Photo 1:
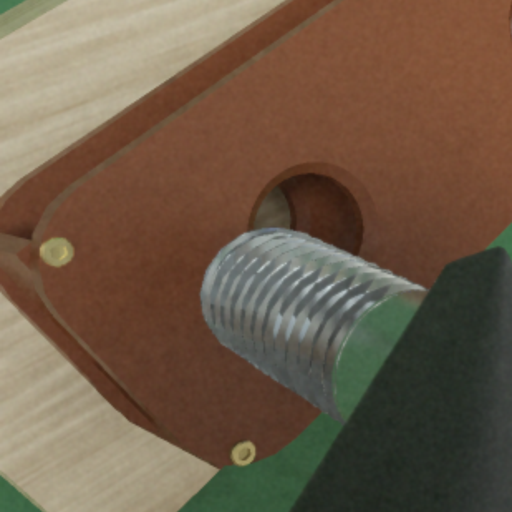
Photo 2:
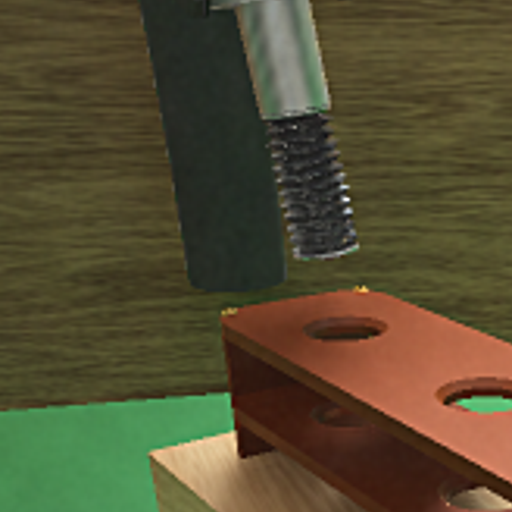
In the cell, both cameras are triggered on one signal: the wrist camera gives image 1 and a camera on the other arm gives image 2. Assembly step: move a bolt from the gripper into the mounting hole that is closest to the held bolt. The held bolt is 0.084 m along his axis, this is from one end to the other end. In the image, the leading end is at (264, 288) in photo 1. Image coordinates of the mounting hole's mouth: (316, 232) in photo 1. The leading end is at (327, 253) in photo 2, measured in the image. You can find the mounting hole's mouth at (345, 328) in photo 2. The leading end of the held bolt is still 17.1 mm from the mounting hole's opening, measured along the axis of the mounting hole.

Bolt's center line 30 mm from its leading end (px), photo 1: (368, 345)
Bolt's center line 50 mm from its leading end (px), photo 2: (285, 65)
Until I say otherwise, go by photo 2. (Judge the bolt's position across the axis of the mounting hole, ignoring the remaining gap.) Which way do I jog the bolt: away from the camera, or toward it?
toward
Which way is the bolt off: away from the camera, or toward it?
away
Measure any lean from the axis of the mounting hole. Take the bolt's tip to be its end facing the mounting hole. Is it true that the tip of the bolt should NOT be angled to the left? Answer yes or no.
no
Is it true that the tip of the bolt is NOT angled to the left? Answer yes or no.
yes
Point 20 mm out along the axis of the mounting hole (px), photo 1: (378, 241)
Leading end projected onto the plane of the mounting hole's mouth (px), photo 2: (332, 311)
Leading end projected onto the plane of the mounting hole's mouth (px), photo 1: (215, 277)
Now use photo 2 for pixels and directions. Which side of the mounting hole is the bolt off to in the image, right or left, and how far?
Left, 3.5 mm
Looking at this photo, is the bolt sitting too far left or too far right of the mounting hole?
It's sitting too far left.
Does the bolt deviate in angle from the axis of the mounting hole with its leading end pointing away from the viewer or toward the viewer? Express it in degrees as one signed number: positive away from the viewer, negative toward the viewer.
-2
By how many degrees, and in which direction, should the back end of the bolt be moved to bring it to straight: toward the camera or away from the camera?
2°, toward the camera
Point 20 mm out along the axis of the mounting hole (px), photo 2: (339, 257)
